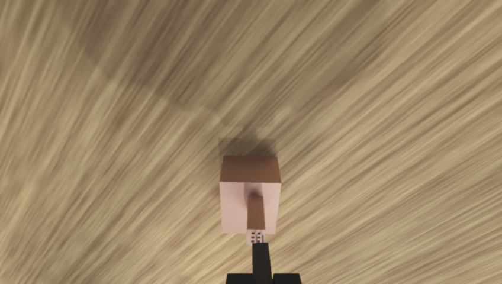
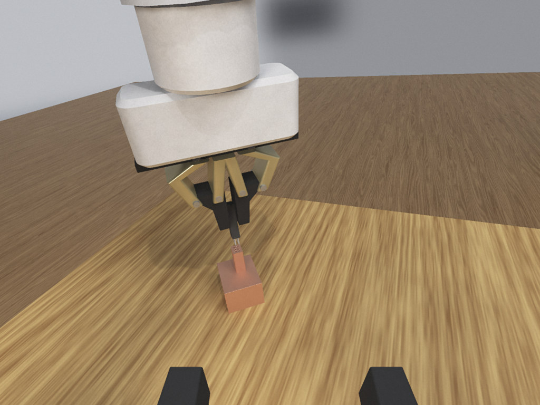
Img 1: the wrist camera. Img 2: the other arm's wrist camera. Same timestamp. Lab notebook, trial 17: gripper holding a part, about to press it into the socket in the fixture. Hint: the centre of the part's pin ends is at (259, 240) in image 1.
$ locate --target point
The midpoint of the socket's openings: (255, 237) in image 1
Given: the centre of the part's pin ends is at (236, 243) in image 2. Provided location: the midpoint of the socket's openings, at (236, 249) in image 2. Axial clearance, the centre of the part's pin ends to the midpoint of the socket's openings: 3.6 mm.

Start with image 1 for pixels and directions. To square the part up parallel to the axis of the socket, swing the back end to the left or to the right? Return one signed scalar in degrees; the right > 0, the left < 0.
-1.1

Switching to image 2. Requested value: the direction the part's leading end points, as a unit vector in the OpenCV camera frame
[0.14, 0.94, 0.32]

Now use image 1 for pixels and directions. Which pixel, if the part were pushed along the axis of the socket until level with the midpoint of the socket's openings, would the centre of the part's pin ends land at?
(259, 233)

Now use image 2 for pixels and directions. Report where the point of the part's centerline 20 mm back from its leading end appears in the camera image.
(232, 219)

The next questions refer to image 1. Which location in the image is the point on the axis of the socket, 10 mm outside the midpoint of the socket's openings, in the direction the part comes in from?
(256, 259)

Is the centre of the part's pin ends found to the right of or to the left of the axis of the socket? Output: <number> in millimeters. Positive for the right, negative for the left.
1.4

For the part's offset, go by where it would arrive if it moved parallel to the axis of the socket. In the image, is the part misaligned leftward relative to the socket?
No

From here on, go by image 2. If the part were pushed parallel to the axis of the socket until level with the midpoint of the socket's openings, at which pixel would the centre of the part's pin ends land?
(237, 246)

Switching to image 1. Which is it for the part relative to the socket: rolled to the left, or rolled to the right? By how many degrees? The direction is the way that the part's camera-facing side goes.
1.8 deg left

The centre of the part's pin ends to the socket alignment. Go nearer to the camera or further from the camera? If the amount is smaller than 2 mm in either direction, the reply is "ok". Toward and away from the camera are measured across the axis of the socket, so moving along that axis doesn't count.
Further

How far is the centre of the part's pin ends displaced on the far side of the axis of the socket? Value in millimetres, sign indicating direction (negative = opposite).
-2.5

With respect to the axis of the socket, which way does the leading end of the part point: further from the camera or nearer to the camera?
Further

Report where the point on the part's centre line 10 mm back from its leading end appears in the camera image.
(260, 259)

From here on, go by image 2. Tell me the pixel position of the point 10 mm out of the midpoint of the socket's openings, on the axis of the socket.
(234, 238)

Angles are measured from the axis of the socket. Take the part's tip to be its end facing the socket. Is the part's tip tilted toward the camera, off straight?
Yes.

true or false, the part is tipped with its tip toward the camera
true
